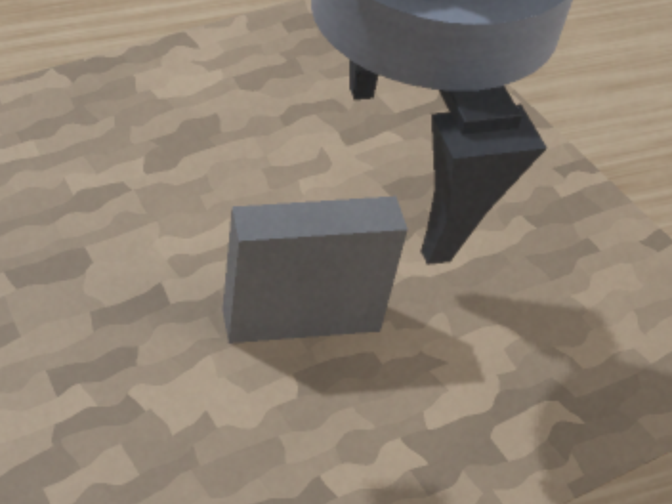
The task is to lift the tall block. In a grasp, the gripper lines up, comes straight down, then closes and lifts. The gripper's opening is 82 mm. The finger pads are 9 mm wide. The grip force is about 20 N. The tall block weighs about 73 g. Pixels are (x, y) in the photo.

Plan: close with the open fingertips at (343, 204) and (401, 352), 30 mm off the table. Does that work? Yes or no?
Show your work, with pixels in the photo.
Way in: clear.
The fingers overlap it by 36 mm from their tips.
Width at the pads: 18 mm
Once gripped, the pads press on it head-on.
Weight: about 73 g
Center of mass: (309, 272), 26 mm horizontally from the middle of where it's gripped
The pads can hold that.
Answer: Yes
